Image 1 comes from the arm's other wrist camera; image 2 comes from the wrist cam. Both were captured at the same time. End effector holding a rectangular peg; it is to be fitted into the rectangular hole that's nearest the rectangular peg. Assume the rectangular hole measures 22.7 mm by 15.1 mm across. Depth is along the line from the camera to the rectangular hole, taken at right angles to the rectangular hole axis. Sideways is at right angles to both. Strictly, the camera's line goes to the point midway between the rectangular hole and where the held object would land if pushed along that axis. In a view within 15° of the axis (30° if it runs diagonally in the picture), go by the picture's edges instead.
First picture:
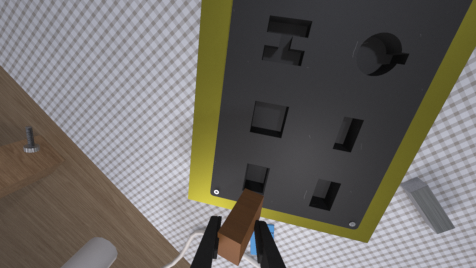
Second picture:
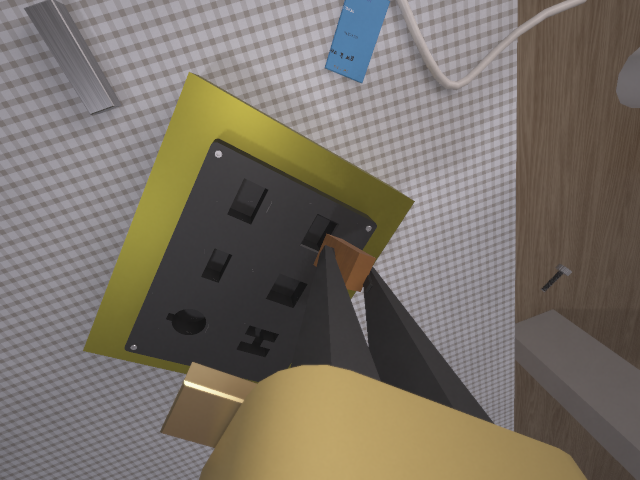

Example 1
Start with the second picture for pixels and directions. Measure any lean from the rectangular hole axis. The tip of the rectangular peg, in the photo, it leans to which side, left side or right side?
left
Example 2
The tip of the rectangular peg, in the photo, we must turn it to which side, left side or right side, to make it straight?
right
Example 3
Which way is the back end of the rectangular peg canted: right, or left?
It's canted right.
